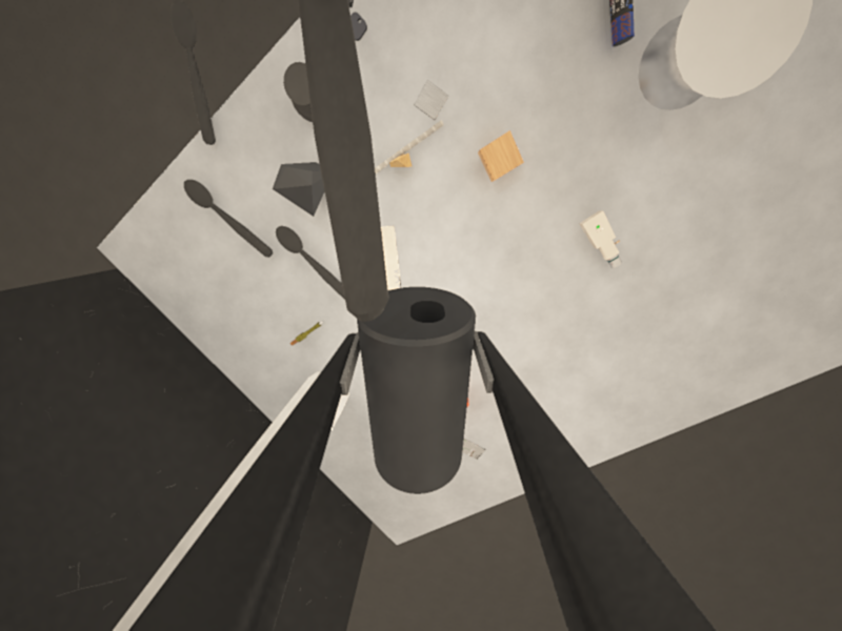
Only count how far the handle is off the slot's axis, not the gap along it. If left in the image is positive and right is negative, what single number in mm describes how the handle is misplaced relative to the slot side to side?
+20 mm
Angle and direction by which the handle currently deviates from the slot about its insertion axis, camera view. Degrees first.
30° clockwise
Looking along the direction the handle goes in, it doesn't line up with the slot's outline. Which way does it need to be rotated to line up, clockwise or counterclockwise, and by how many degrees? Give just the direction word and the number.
counterclockwise 30
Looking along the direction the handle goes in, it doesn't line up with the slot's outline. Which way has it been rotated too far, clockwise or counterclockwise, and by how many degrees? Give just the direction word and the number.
clockwise 30
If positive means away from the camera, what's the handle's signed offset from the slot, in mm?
-20 mm
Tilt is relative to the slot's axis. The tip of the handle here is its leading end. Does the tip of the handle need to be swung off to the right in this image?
No.
